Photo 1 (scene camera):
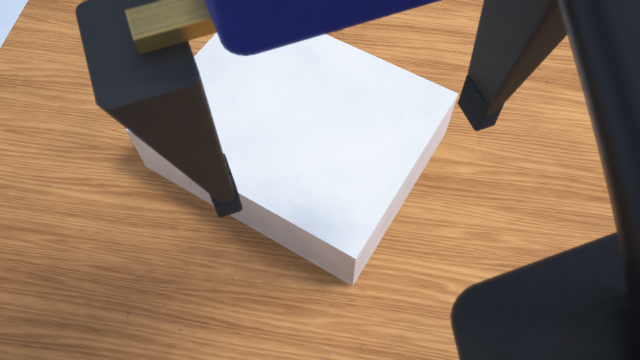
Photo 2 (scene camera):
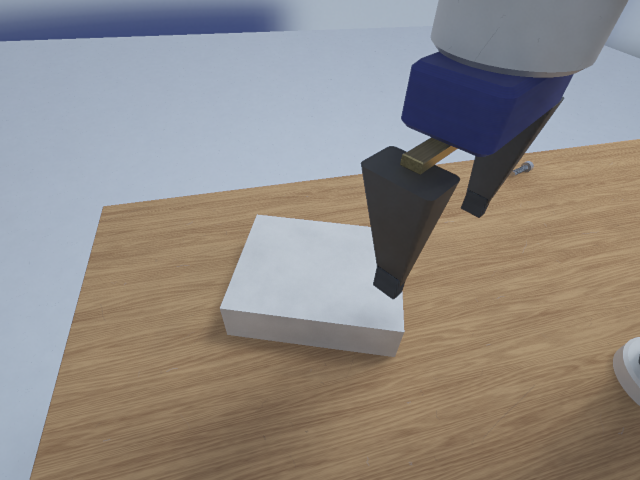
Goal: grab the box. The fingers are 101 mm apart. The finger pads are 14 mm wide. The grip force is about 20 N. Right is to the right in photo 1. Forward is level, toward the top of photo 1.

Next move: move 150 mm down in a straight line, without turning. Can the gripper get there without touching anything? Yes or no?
Yes
